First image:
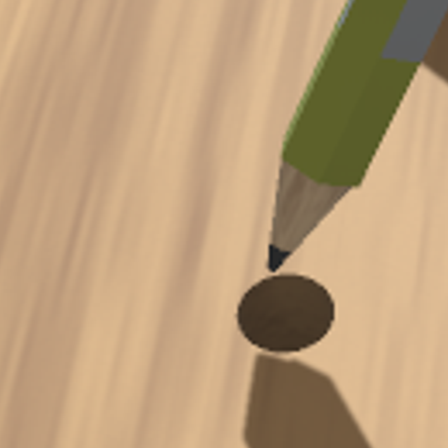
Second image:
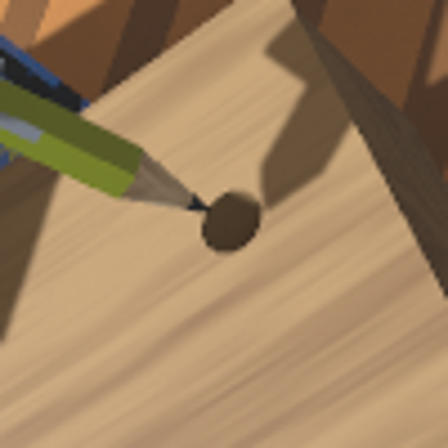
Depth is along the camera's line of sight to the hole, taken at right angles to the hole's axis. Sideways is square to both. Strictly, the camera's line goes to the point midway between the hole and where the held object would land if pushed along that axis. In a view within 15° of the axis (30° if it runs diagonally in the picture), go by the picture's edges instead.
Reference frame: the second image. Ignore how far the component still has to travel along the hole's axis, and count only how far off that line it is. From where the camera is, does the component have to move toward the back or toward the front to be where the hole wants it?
back
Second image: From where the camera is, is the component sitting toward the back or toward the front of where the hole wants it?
front
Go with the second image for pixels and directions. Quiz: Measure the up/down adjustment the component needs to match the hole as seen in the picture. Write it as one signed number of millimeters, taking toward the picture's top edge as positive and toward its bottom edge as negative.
+0.7 mm
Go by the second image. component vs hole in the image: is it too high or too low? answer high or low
low
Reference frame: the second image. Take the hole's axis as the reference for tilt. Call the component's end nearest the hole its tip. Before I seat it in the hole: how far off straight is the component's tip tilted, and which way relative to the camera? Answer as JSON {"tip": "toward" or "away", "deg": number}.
{"tip": "toward", "deg": 29}
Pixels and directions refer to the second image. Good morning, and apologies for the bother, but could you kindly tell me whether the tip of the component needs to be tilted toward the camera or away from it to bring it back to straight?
Away
